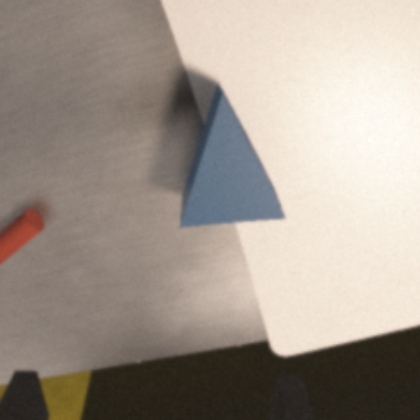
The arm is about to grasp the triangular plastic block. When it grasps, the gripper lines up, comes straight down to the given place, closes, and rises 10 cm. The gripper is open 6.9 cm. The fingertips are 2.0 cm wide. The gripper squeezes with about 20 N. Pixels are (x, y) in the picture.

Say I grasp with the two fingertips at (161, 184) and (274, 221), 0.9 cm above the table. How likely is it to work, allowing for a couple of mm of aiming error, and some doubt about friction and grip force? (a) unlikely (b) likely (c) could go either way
c
